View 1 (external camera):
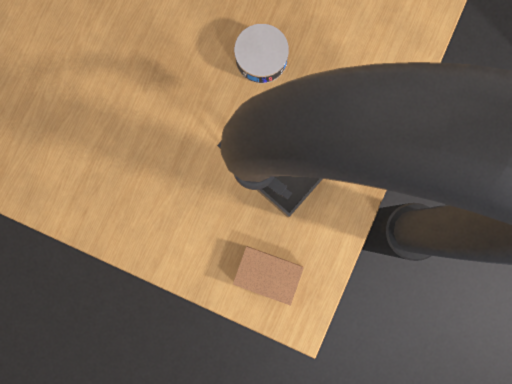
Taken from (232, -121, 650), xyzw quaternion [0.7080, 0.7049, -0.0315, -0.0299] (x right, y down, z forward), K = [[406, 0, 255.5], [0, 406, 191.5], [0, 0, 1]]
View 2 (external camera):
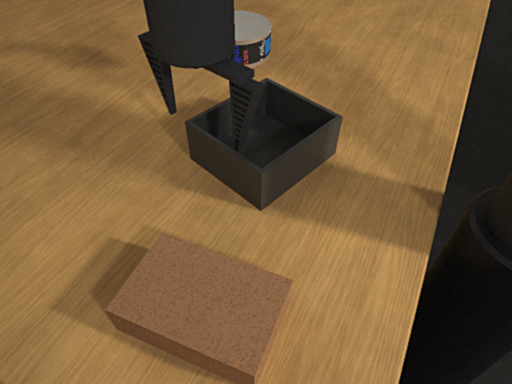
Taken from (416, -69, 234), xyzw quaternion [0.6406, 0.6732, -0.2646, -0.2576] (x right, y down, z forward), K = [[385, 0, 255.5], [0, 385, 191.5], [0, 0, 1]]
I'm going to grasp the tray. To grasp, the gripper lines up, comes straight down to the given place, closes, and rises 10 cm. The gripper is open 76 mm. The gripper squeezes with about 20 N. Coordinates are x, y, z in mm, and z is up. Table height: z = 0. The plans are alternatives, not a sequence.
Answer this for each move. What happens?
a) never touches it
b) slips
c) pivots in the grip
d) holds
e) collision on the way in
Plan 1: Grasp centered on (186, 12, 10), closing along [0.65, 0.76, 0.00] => e
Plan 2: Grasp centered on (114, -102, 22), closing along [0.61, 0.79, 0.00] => d
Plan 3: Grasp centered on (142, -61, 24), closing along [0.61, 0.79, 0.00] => e
